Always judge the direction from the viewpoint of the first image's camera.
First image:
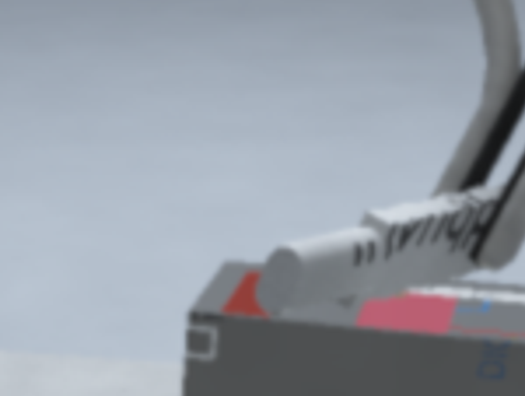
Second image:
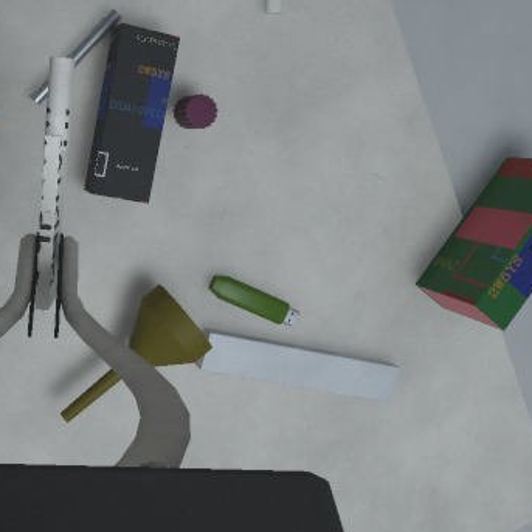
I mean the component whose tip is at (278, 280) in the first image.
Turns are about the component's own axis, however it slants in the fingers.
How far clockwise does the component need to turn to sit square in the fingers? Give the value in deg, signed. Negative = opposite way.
-10
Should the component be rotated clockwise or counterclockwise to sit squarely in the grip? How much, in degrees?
counterclockwise, 10°
